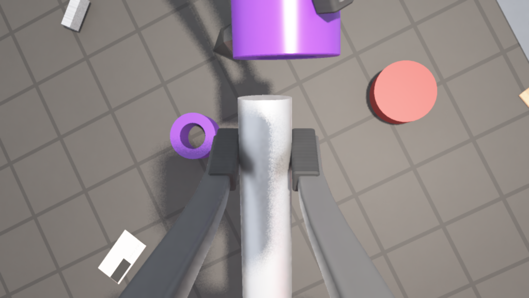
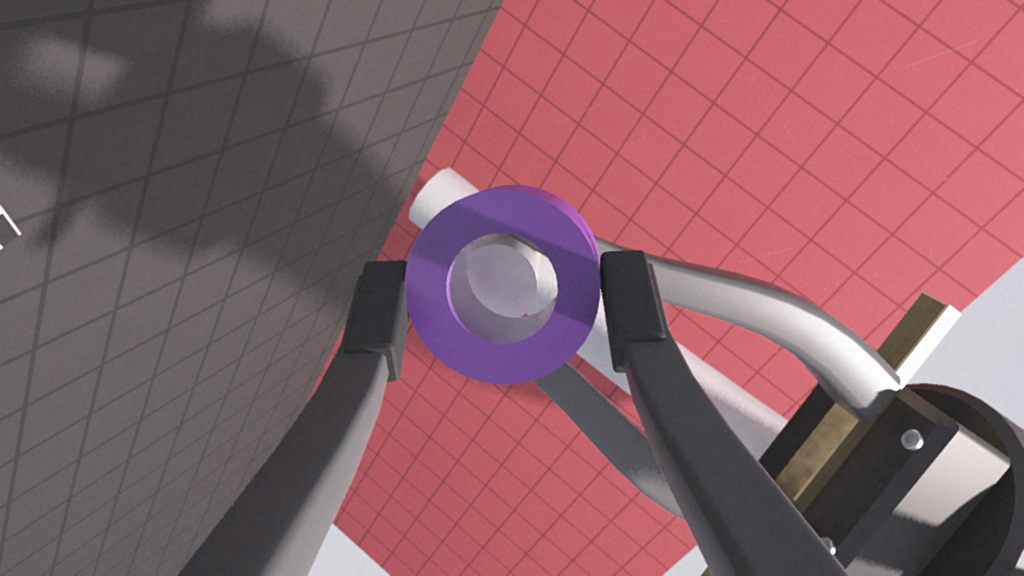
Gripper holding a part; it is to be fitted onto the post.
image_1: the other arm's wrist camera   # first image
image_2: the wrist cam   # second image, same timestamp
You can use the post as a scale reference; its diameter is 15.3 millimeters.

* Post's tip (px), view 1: [264, 97]
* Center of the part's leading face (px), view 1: [286, 57]
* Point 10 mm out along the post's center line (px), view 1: [264, 61]
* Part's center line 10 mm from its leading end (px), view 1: [285, 19]
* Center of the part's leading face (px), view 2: [514, 270]
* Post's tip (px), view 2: [495, 285]
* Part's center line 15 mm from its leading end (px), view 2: [505, 283]
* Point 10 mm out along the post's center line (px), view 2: [492, 295]
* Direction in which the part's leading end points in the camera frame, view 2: [0.10, -0.16, 0.98]
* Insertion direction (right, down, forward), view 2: [0.04, -0.18, 0.98]
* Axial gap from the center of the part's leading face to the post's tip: 11.0 mm
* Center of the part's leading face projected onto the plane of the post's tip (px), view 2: [517, 260]
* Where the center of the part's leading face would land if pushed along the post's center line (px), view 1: [286, 97]
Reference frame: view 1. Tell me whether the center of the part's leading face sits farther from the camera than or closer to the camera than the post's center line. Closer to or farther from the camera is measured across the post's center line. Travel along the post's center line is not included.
Closer
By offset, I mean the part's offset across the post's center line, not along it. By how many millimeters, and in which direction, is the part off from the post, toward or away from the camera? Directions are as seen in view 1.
0.8 mm toward the camera
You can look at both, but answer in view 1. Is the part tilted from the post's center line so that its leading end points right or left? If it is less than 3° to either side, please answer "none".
none
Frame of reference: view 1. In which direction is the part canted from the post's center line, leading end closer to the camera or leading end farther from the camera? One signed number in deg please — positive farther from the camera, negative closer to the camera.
-3
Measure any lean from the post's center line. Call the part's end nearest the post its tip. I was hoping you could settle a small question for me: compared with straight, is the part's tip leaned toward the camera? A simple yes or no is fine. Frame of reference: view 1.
Yes
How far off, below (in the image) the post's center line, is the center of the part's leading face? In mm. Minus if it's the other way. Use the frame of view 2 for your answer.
-4.6
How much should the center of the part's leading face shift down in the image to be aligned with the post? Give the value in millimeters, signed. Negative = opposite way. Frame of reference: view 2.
+4.6
